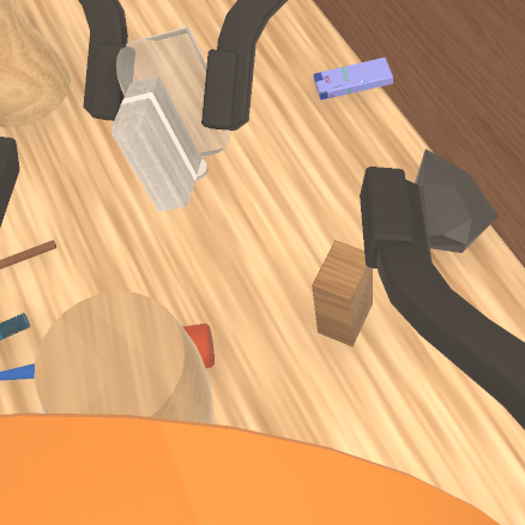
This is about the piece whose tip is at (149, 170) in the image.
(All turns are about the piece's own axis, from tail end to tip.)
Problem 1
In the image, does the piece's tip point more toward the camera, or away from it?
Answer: toward

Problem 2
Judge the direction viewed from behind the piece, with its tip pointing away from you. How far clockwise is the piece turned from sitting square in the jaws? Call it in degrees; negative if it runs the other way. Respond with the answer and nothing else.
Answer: 16

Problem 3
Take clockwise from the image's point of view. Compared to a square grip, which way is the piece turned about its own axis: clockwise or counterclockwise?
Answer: counterclockwise
